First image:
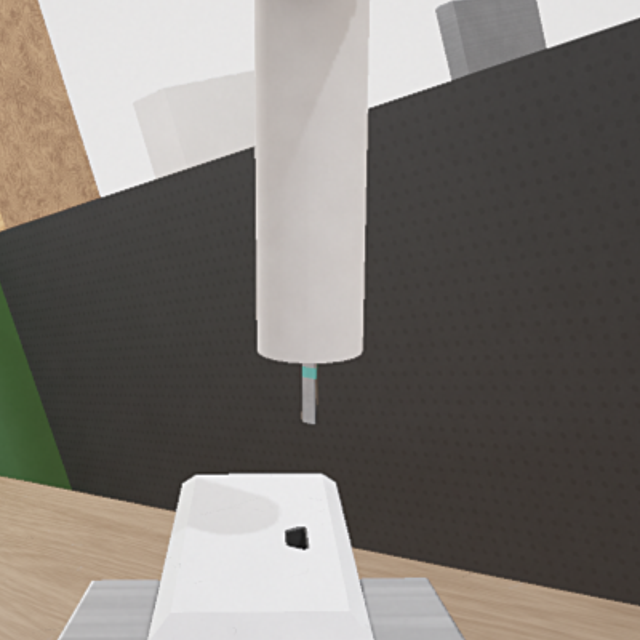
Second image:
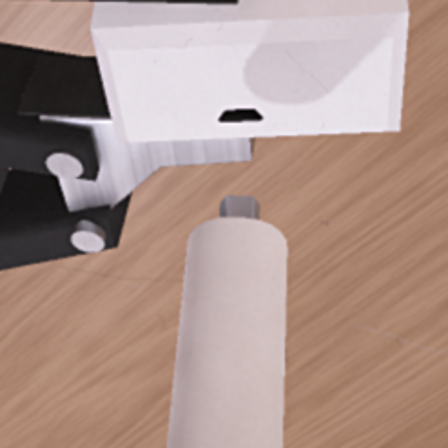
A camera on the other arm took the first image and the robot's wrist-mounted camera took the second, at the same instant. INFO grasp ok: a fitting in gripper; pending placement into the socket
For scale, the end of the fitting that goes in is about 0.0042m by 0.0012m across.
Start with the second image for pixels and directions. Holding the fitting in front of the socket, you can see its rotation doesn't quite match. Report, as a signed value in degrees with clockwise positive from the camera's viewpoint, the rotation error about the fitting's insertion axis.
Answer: +6 degrees
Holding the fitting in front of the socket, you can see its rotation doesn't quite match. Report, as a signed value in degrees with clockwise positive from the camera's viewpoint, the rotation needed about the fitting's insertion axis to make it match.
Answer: -6 degrees
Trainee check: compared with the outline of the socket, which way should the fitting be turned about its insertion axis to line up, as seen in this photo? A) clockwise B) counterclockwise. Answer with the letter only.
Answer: B
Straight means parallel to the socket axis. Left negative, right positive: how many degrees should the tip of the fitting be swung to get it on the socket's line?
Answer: -2°
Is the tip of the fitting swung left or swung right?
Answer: It's swung right.
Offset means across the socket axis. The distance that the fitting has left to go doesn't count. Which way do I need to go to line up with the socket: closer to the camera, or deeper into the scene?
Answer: Closer to the camera.
